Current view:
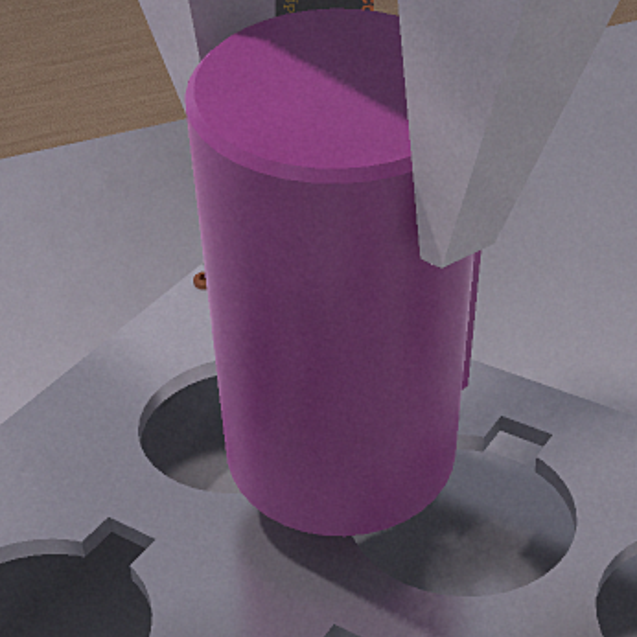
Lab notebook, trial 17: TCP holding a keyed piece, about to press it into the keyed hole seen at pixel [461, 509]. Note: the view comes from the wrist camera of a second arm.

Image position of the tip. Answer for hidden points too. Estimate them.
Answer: (341, 448)
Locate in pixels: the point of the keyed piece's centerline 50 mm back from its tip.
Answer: (337, 207)
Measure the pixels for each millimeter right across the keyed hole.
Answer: 6.0
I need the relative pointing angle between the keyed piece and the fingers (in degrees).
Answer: 14°
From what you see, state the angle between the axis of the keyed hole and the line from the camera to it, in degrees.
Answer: 45°
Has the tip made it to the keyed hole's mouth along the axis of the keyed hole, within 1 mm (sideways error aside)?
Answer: No
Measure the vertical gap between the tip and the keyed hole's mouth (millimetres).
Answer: 9.2 mm
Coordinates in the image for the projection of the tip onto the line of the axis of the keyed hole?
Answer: (463, 469)
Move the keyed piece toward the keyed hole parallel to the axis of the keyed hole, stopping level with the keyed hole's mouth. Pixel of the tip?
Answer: (342, 489)
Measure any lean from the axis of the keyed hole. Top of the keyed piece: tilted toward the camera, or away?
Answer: Toward
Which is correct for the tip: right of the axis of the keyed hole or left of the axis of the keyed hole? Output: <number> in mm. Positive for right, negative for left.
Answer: -20.0
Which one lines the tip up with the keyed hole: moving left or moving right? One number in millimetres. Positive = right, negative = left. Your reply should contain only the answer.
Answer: 20.0
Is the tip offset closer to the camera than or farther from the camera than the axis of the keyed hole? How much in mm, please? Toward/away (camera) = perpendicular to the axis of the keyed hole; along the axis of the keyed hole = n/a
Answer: Farther, 4.4 mm
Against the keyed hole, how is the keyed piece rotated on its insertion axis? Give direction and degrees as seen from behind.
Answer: Clockwise 16°
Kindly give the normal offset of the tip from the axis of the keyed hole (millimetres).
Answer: 20.5 mm
